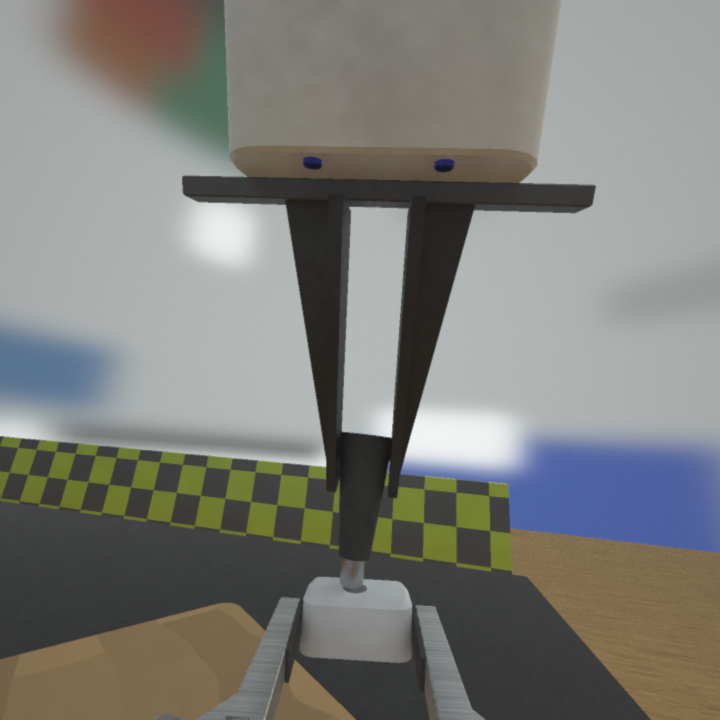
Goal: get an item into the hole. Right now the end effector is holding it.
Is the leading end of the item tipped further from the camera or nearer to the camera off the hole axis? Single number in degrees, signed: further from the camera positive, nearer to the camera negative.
1
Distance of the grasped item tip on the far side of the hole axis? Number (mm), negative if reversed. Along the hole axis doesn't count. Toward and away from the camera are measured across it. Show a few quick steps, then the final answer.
Leading end at (351, 583), hole at (354, 587)
Gap along the axis ≈ 1.2 mm
Pushed straight in, it lands at (351, 587)
Its miss has a component of 0.4 px further from the camera
Scale that way ≈ 1.21 px/mm
Offset = 0.4 / 1.21 = 0.3 mm
=> 0.3
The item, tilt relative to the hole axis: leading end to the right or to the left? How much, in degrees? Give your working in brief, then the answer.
Leading end at (351, 583)
50 mm back along its center line: (366, 439)
If it were straight, that would be at (357, 438)
The difference has a component of 8.6 px to the right
At about 2.54 px/mm, that's 8.6 / 2.54 = 3.4 mm
Its rear end leans asin(3.4 / 50) = 4° that way, so its leading end points to the left
=> left, 4°
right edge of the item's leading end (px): (362, 584)
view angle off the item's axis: 69°
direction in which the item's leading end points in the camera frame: [-0.11, 0.96, -0.25]
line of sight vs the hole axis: 70°
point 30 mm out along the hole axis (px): (358, 496)
